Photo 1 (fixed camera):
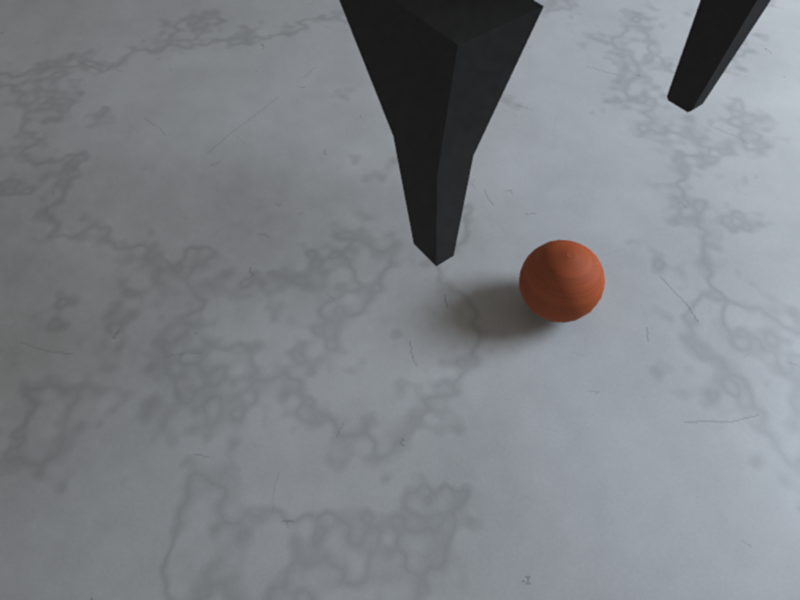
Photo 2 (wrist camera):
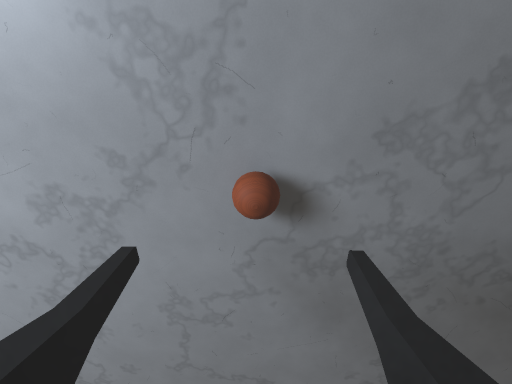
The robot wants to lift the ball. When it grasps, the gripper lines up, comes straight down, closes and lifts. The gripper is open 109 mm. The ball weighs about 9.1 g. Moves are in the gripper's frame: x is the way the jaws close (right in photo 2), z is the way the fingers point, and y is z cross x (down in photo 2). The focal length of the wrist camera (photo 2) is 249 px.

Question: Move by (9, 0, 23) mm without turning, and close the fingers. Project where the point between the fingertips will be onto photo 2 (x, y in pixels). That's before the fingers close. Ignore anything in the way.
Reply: (259, 229)

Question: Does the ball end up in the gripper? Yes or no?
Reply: No

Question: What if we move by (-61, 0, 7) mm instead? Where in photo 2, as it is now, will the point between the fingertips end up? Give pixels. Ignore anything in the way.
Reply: (131, 245)

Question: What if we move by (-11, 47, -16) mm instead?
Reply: (221, 342)
